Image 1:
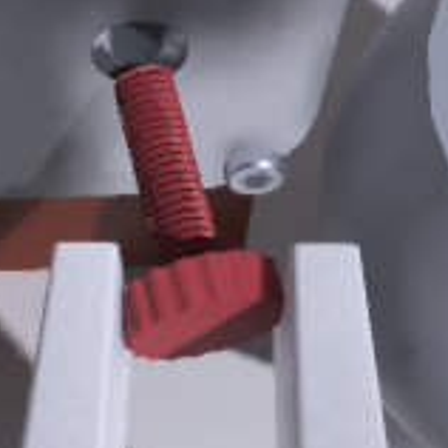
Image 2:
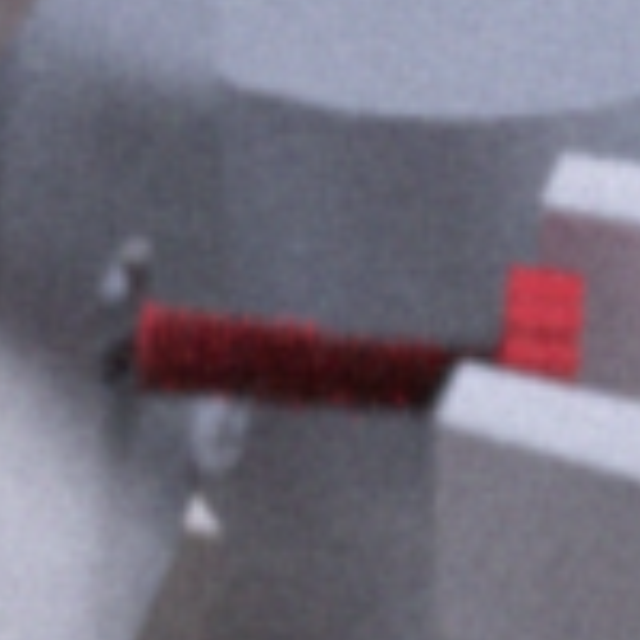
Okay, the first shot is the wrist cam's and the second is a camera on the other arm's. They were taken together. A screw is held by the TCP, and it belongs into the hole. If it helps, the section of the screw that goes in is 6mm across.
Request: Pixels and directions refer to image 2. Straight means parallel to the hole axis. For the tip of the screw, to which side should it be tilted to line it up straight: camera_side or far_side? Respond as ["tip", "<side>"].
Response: ["tip", "far_side"]

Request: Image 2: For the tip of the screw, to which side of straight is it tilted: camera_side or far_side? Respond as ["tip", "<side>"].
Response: ["tip", "camera_side"]

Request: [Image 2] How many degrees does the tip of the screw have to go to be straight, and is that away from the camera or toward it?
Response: 10.4°, away from the camera

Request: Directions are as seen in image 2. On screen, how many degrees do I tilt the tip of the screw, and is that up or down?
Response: 5.7°, up

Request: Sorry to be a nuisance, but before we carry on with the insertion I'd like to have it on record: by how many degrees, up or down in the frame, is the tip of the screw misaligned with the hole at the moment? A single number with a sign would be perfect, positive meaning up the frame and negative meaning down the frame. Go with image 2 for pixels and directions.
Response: -5.7°

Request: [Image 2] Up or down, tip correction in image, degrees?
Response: Up 5.7°

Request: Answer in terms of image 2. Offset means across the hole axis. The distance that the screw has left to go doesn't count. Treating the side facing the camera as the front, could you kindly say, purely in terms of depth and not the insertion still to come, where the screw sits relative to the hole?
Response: Behind it

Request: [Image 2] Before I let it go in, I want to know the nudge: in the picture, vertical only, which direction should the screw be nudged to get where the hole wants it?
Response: Up

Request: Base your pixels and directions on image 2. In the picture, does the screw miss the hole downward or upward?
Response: It misses downward in the picture.
